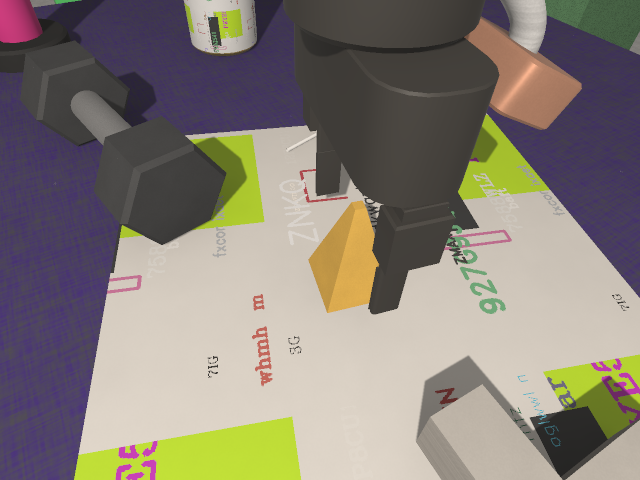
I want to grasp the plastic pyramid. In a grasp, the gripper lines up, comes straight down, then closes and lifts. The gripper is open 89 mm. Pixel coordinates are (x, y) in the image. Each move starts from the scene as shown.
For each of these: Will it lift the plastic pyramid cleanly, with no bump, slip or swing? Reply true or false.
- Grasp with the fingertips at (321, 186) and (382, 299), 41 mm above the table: true
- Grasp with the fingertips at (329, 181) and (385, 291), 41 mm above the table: true
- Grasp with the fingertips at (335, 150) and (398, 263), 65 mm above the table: false
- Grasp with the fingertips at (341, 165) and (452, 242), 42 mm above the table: false
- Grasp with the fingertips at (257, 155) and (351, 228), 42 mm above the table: false
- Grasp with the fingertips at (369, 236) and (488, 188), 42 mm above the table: false
